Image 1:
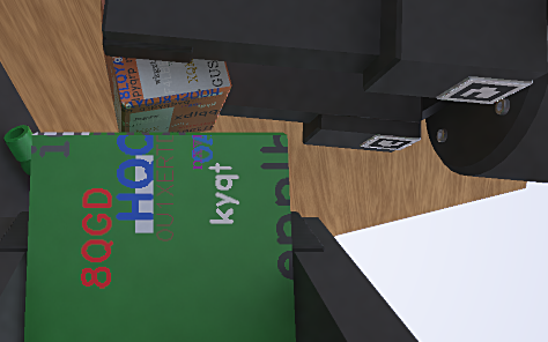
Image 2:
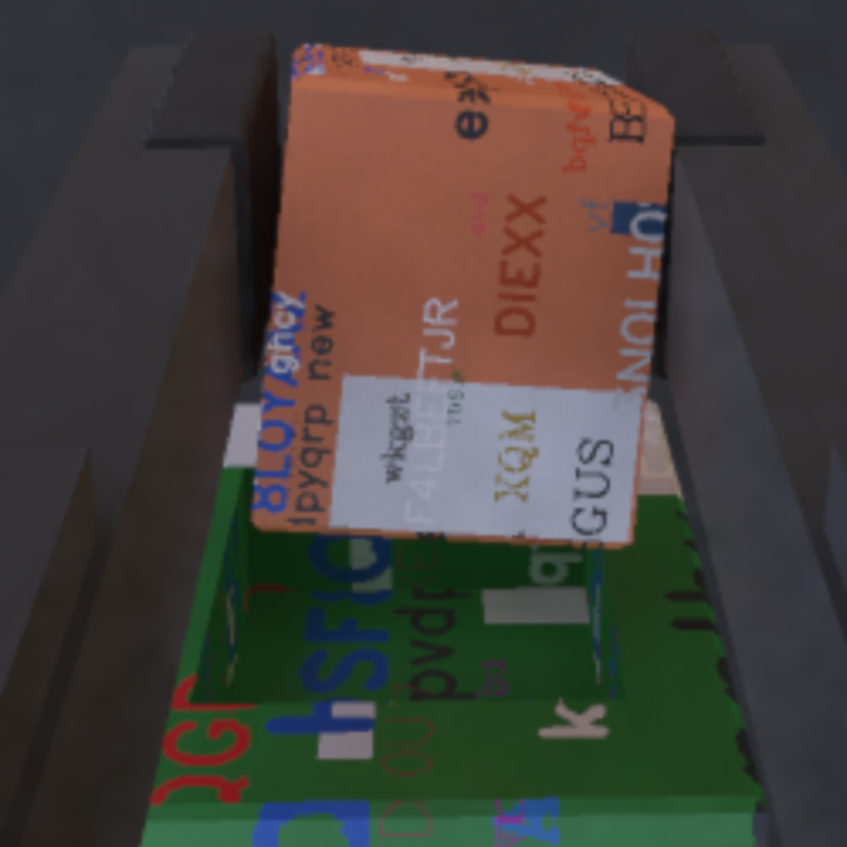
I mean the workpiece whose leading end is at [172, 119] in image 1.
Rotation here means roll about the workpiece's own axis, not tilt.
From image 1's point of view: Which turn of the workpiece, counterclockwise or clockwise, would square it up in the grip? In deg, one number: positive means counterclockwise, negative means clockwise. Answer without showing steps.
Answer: 5.2
